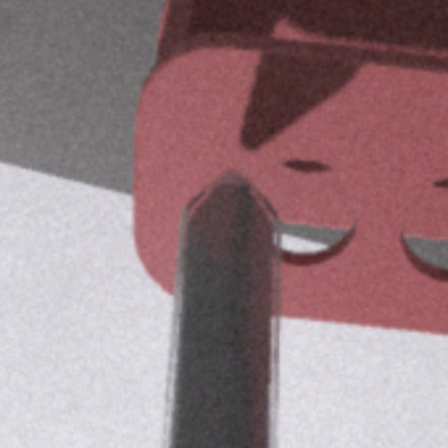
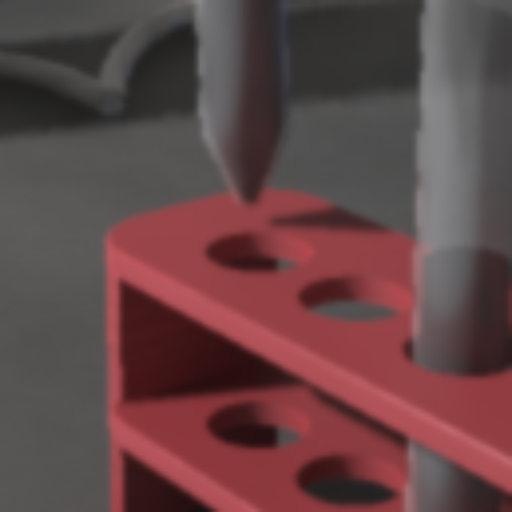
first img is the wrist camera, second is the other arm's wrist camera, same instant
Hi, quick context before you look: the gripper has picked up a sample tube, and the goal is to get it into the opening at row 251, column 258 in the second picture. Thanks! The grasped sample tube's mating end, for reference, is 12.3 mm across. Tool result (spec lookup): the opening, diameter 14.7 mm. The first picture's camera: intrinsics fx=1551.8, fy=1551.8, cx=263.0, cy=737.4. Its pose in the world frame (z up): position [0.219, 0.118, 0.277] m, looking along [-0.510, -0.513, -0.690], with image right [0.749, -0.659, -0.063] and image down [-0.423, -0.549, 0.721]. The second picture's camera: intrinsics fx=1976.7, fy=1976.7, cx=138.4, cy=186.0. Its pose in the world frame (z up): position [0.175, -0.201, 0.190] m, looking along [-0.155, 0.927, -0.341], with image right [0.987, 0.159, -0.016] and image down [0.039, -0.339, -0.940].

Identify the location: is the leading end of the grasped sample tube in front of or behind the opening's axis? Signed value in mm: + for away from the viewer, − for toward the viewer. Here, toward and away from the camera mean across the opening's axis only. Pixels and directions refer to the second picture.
+10.4
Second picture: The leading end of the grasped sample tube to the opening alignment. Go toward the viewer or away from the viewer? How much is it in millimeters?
10.4 mm toward
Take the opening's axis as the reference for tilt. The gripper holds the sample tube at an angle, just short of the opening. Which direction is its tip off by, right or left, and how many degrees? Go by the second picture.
Right, 2 degrees
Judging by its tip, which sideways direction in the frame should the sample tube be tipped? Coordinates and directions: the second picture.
Left
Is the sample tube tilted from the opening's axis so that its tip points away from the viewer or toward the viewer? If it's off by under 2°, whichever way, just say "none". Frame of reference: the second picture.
Away
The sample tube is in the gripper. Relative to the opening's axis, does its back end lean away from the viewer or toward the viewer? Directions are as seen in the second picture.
Toward
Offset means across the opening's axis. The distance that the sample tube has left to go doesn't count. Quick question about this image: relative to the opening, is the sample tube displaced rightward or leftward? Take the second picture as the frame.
It's displaced leftward.
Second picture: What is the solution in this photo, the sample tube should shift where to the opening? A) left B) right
B
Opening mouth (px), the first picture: (301, 214)
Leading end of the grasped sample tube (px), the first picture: (233, 179)
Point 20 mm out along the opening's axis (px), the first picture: (294, 295)
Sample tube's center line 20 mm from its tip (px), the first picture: (228, 275)
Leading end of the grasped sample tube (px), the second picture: (249, 202)
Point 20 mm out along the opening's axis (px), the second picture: (259, 112)
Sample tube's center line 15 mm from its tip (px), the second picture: (245, 105)
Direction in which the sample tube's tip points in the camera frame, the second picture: [0.06, 0.90, 0.43]
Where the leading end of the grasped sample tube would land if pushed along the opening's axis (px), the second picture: (249, 224)
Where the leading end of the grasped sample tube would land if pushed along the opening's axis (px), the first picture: (235, 167)
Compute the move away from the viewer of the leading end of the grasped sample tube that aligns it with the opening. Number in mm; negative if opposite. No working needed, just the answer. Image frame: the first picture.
+5.0
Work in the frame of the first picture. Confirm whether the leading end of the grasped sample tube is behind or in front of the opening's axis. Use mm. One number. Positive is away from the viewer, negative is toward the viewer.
-5.0
